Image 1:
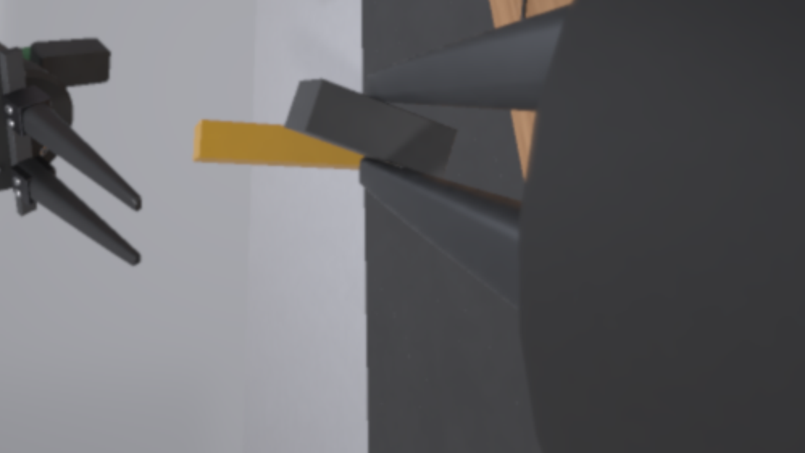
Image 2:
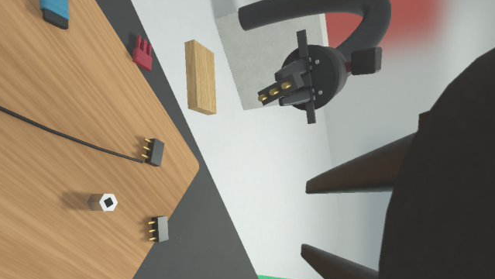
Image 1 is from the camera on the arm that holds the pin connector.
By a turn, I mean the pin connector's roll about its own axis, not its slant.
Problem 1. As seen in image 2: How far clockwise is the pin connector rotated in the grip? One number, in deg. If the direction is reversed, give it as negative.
-15

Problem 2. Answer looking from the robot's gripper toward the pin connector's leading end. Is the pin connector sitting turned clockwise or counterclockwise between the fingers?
Clockwise

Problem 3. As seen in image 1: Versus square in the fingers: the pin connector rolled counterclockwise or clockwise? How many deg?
15° clockwise
